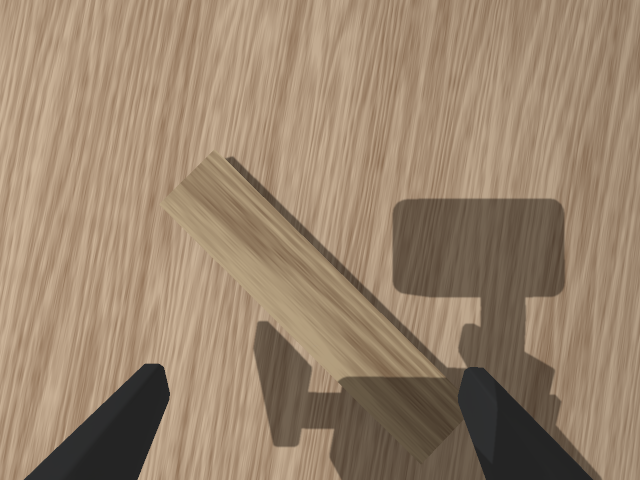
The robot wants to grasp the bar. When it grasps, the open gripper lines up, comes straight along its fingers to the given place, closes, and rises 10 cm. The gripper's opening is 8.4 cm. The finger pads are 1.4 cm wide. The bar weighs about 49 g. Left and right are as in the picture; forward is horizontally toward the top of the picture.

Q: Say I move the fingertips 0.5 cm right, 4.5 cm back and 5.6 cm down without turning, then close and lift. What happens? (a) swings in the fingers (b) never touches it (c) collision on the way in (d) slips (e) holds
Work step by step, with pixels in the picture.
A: Open fingertips: (235, 430) and (418, 431)
Their height above the table: 0.6 cm
Way in: a finger hits the bar at (425, 458).
Answer: c

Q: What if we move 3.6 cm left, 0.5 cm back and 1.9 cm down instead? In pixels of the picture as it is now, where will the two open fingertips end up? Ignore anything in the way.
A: (86, 372) and (333, 375)

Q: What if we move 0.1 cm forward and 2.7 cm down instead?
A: (201, 348) and (428, 351)

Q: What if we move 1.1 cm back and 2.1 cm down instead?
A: (194, 387) and (433, 390)

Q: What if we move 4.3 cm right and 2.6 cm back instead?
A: (317, 472) and (610, 475)

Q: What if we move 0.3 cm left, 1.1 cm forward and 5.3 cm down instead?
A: (216, 307) and (402, 310)

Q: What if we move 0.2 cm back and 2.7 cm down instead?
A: (201, 354) and (427, 357)

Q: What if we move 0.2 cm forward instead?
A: (167, 374) and (460, 377)
